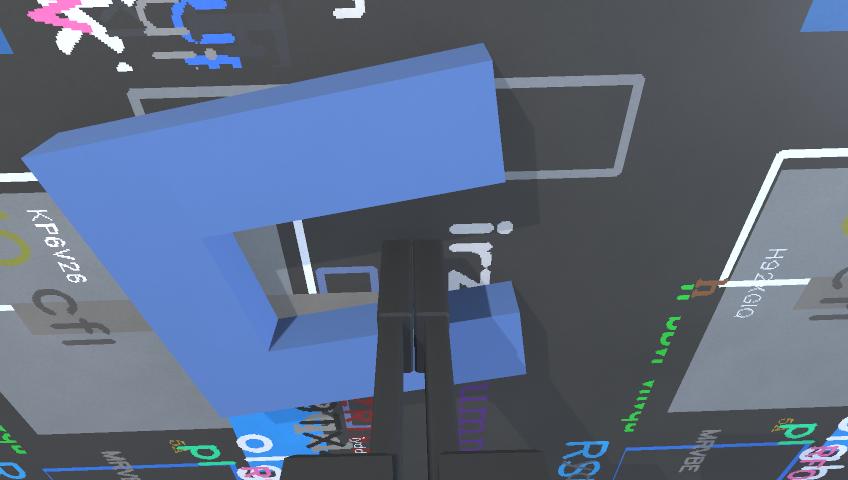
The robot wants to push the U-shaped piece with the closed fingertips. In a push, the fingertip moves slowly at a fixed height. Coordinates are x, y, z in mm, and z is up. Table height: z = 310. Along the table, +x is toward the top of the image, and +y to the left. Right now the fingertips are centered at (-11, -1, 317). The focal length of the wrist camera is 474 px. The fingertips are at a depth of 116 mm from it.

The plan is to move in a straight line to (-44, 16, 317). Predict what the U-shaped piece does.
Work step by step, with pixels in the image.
The push goes from (412, 268) to (354, 358).
In the image, it goes mostly down.
The center of mass is at (302, 273).
The push's line passes right of the center of mass.
Pushing down, right of the center of mass, turns it clockwise.
Answer: It slides, and turns clockwise by about 20° (seen from above).

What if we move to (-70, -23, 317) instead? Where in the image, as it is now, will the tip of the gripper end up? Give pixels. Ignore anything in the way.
(485, 410)
